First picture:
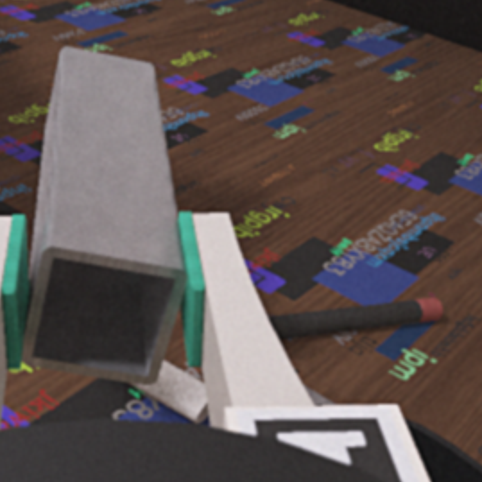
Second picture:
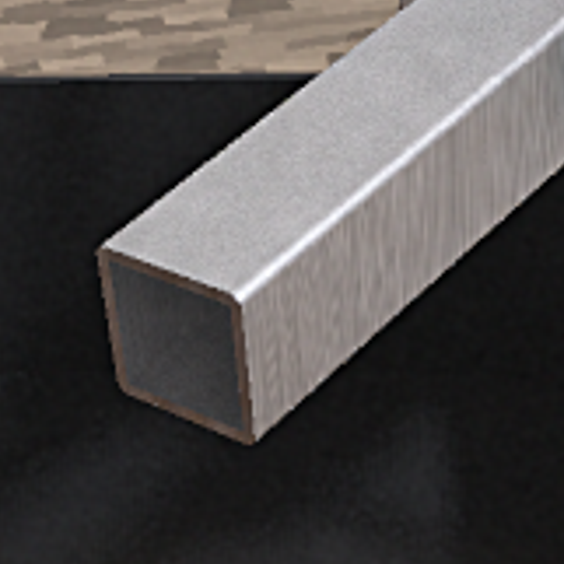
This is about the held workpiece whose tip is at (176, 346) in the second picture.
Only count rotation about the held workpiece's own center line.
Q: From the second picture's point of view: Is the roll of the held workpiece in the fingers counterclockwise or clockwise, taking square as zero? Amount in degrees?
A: 13 degrees counterclockwise
